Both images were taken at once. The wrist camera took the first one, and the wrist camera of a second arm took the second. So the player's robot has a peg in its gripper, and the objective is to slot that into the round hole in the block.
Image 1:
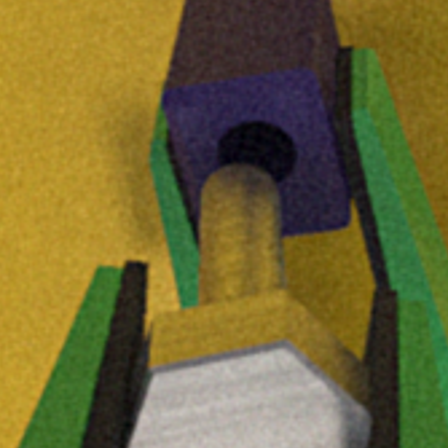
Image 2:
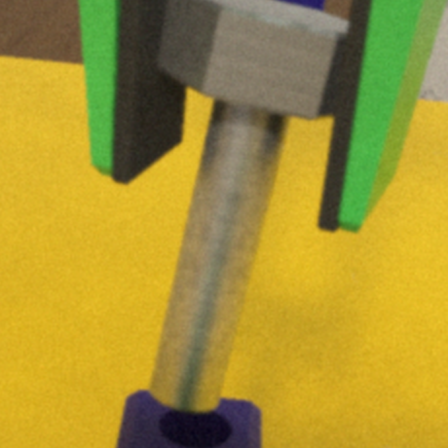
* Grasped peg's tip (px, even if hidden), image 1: (240, 197)
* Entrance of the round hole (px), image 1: (256, 154)
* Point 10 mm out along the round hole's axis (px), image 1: (249, 206)
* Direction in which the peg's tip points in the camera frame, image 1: [-0.03, -0.43, 0.90]
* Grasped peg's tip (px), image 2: (182, 397)
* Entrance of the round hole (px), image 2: (195, 427)
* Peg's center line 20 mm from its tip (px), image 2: (220, 243)
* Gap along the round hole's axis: 5.5 mm
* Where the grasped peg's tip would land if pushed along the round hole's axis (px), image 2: (179, 434)
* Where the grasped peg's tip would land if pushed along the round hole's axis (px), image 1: (244, 169)
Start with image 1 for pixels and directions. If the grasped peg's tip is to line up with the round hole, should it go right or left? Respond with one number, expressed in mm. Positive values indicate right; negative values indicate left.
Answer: 1.2
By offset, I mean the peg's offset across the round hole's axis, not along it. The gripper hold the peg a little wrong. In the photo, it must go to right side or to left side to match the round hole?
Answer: Right side
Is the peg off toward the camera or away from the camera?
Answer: away from the camera
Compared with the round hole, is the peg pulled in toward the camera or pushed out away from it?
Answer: Pushed out
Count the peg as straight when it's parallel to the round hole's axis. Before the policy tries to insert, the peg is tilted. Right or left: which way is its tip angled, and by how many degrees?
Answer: Left, 4.4 degrees
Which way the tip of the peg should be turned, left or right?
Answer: It should be turned to the right.
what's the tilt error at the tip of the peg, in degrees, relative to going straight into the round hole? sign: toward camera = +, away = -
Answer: -9.3°
